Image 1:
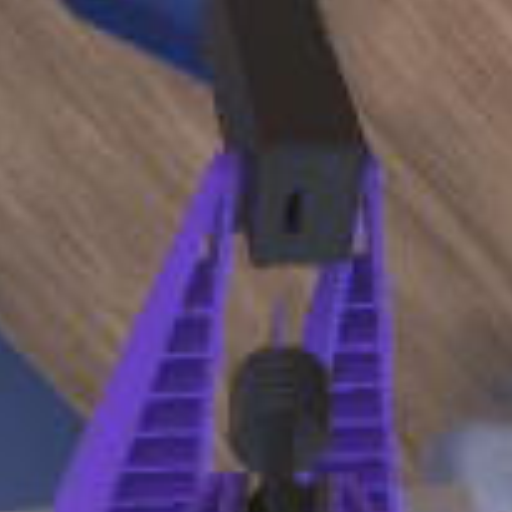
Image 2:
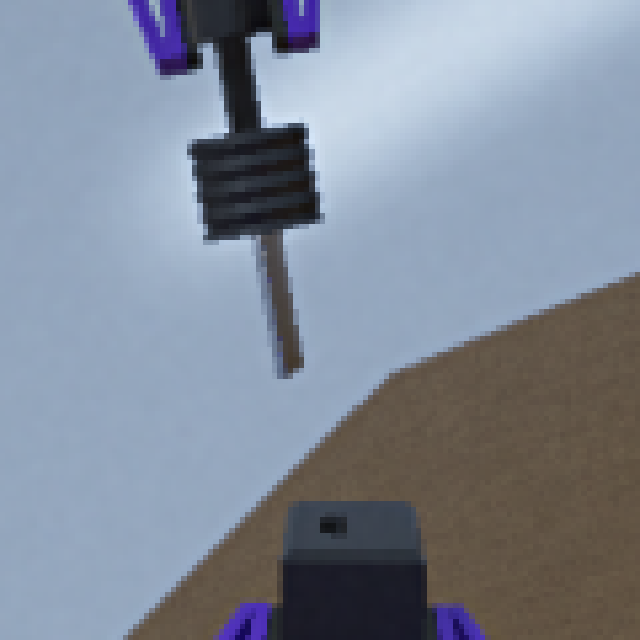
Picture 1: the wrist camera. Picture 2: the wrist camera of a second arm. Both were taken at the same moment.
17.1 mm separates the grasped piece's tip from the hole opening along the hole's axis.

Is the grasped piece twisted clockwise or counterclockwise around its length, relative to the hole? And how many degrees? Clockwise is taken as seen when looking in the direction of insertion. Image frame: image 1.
Unclear from this view: probably between 20.0 degrees clockwise and 10.0 degrees counterclockwise. A closer look or another angle would help.

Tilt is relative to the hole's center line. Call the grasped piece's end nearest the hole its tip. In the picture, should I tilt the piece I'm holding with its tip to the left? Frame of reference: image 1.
Yes

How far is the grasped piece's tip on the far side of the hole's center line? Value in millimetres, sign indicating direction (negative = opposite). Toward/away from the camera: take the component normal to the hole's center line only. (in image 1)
1

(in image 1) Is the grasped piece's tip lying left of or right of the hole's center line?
left

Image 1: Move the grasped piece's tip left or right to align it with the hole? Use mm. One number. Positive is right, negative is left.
5

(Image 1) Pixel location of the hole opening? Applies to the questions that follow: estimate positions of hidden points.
[294, 213]

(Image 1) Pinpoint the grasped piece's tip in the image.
[280, 303]

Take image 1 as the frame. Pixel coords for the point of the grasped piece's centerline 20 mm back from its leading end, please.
[279, 408]

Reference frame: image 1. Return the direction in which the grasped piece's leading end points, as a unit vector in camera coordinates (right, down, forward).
[0.00, -0.77, 0.64]

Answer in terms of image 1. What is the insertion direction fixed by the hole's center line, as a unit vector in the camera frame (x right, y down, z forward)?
[-0.17, -0.76, 0.62]

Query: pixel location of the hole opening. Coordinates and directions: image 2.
[332, 524]

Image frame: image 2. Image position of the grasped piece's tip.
[289, 373]

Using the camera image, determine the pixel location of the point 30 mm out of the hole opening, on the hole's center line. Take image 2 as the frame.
[334, 251]

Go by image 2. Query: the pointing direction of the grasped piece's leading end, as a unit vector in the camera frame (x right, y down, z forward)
[0.16, 0.93, 0.34]

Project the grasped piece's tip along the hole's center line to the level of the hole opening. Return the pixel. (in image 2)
[290, 529]

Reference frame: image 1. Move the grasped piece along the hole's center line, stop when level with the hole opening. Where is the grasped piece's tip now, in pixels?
[261, 226]
